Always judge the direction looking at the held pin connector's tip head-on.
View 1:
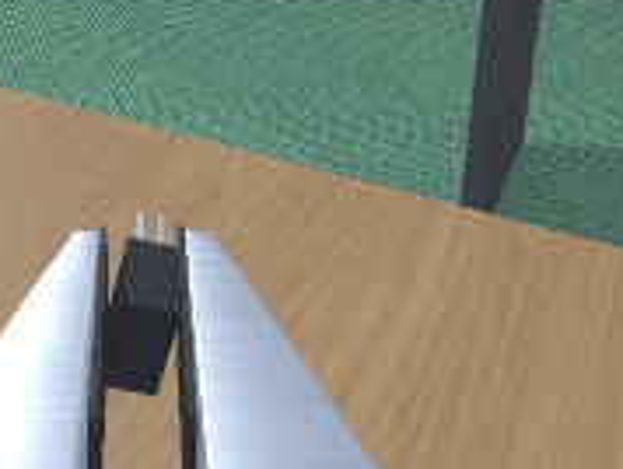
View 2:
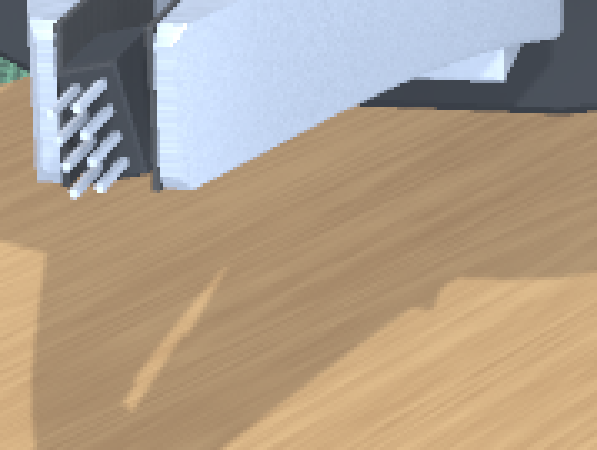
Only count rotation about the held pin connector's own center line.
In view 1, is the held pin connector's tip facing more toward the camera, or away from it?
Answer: away
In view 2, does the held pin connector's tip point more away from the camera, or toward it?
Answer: toward
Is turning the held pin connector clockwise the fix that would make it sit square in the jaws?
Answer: yes
